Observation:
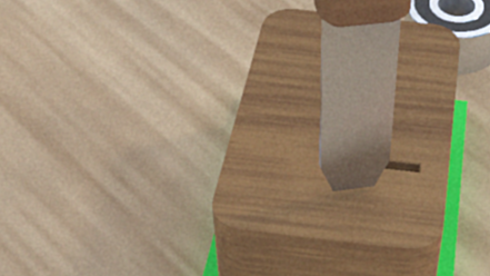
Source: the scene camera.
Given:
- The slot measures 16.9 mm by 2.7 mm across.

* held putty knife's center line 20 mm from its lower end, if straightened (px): (356, 124)
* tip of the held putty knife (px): (353, 187)

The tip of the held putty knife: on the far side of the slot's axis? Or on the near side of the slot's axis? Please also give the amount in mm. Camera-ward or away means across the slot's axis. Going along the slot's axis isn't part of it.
10 mm to the near side

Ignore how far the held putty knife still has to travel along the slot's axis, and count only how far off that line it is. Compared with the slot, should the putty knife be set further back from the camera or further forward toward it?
Further back
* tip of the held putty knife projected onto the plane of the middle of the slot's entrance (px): (353, 191)

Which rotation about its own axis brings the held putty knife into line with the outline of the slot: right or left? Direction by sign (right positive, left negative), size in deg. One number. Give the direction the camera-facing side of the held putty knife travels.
-20

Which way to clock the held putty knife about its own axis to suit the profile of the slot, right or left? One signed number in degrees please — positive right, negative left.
-20
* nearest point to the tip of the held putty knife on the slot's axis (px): (384, 159)

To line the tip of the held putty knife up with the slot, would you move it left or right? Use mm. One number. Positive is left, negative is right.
-7

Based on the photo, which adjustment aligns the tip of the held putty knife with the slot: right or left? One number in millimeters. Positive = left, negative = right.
-7

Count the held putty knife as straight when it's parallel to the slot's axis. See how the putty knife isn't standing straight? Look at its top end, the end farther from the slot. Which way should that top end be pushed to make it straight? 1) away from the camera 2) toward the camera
2

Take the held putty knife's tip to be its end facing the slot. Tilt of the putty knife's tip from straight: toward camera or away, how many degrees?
Toward, 4°
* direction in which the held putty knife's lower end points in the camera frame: [-0.06, 0.70, 0.71]
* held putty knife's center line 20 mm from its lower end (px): (356, 120)
